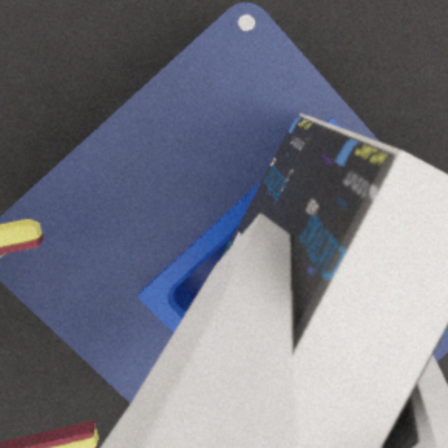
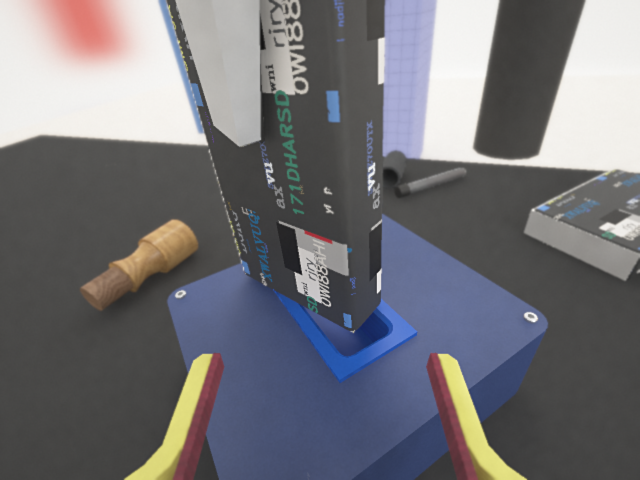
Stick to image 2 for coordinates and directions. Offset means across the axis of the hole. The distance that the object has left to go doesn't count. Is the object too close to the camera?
No.
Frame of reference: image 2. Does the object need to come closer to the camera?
Yes.
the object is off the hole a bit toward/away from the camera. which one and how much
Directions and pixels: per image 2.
away, 2.9 mm
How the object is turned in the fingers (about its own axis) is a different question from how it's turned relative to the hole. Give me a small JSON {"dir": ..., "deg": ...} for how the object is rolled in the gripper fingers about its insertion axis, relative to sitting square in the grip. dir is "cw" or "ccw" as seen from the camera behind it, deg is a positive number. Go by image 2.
{"dir": "ccw", "deg": 10}
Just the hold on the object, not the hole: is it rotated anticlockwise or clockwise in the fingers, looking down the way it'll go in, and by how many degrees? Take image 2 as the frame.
Anticlockwise, 10°
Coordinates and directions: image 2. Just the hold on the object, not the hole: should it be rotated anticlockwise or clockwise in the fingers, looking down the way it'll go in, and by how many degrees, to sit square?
Clockwise, 10°
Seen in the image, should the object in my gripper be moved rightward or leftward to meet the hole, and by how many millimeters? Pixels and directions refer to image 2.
Rightward, 5.9 mm
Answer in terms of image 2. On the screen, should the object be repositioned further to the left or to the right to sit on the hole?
It should be repositioned further to the right.
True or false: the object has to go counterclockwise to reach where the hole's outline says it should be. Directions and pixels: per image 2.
False.
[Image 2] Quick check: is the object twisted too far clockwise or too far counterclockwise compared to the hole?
counterclockwise
